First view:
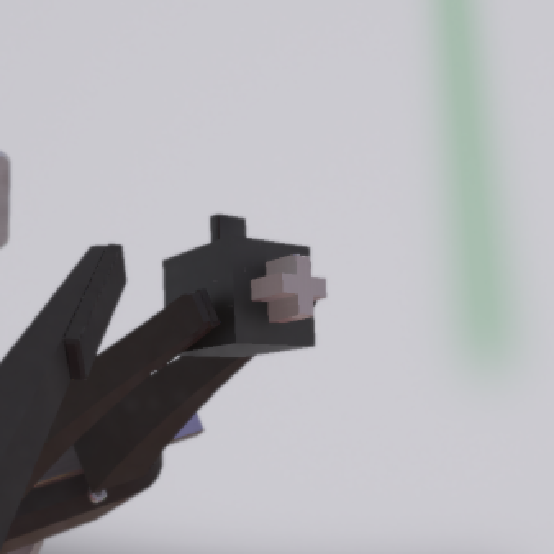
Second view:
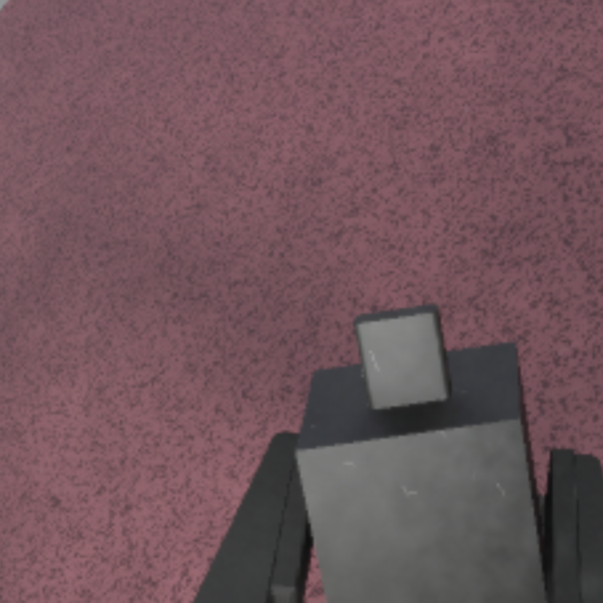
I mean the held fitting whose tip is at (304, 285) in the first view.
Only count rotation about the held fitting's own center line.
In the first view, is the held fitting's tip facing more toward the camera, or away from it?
Toward
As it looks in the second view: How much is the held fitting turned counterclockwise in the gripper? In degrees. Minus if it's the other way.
12.9
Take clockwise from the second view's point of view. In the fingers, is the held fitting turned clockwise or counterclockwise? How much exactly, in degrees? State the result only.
12.9° counterclockwise
